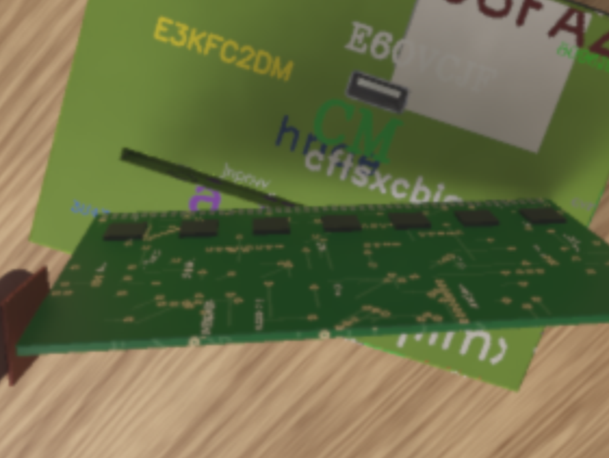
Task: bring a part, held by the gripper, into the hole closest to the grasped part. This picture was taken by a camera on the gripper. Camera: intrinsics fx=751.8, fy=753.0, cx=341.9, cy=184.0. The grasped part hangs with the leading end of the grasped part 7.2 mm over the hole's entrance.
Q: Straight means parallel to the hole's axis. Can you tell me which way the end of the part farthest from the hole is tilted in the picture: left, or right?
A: Right

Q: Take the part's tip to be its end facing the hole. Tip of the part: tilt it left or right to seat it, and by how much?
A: Right by 7°

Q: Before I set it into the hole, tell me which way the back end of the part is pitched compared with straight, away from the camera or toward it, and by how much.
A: Away from the camera by 2°

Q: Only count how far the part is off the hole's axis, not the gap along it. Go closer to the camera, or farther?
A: Farther.

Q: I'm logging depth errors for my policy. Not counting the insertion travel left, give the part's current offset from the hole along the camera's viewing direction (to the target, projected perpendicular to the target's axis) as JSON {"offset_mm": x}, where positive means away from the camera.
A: {"offset_mm": -4.9}

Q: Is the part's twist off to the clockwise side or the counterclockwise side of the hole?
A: counterclockwise

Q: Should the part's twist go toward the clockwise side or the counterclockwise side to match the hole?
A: clockwise

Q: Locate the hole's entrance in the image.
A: [333, 221]

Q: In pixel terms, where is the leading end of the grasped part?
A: [330, 208]

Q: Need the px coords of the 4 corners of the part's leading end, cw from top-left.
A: [109, 212], [536, 198], [536, 204], [110, 220]

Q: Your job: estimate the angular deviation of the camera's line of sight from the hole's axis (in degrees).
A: 16°

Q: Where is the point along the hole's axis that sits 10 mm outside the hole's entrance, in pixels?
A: [333, 234]

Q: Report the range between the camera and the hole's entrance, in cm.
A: 17.3 cm

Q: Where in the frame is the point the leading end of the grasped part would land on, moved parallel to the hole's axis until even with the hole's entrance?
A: [331, 200]

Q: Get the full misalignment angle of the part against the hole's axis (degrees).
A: 7°
